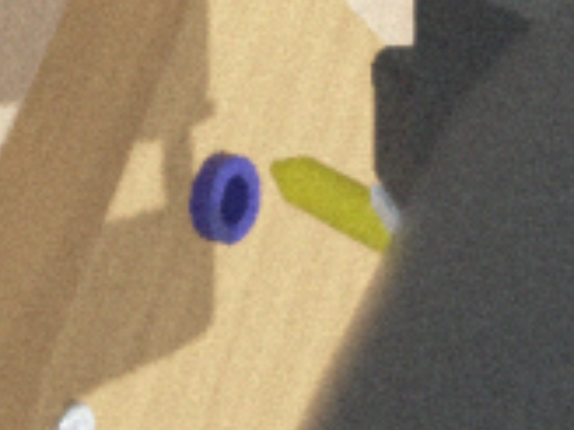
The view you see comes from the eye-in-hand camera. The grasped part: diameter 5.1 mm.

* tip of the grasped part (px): (273, 166)
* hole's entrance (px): (238, 200)
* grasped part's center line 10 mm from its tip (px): (357, 211)
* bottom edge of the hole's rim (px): (233, 226)
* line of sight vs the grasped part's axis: 62°
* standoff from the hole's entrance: 10.0 mm
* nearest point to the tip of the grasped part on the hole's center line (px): (314, 219)
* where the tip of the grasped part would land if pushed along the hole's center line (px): (196, 149)
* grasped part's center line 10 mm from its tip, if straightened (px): (361, 184)

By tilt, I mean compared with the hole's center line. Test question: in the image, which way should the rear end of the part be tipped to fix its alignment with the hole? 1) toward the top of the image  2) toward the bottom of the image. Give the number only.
1

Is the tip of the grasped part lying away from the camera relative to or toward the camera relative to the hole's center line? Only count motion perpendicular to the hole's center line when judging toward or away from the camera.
toward

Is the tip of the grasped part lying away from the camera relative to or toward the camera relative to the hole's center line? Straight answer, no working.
toward
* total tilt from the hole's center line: 15°
